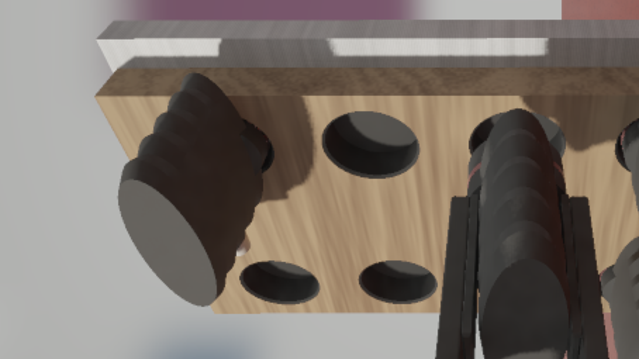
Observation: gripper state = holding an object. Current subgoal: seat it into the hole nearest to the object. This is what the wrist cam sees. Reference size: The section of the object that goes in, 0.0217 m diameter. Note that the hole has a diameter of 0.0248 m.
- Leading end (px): (515, 164)
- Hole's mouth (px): (517, 146)
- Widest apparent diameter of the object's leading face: 89 px
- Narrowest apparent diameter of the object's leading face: 61 px
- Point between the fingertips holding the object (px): (519, 212)
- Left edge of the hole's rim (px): (471, 146)
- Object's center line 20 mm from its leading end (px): (519, 238)
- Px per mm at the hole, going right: 3.7
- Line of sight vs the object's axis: 48°
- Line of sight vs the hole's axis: 47°
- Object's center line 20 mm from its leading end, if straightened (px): (516, 239)
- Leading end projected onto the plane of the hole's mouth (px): (514, 109)
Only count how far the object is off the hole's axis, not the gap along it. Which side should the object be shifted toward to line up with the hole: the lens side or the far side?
the far side
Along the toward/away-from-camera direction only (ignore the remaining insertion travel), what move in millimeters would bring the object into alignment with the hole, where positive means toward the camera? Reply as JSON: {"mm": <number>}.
{"mm": -13.5}
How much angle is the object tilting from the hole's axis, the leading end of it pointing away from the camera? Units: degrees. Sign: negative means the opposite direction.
1
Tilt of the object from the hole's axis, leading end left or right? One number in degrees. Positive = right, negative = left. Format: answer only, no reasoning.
-2
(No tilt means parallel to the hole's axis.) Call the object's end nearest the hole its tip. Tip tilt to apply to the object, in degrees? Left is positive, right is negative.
-2°
